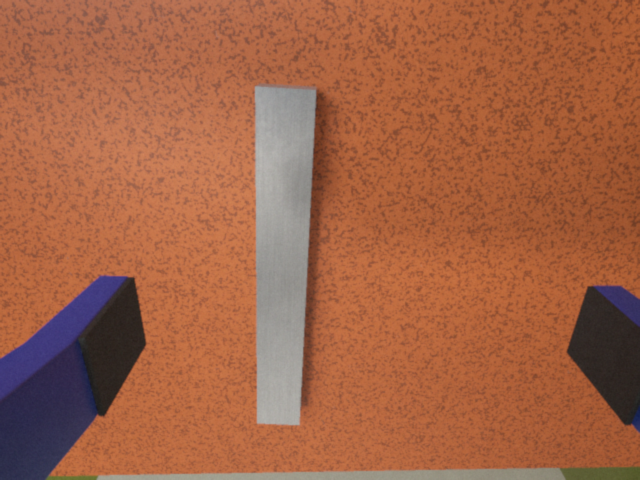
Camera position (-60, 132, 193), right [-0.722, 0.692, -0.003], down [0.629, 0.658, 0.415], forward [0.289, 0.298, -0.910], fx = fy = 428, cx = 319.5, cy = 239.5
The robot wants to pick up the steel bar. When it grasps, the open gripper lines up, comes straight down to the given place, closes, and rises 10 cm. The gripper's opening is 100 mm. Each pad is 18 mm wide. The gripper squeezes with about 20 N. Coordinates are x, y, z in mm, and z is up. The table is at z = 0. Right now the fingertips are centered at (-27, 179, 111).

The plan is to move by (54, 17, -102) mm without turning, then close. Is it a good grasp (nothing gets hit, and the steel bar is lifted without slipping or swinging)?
Yes

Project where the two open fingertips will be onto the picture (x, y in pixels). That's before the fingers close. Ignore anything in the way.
(182, 277) and (384, 281)

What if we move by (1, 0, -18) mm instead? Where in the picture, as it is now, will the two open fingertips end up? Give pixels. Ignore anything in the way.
(164, 273) and (535, 281)
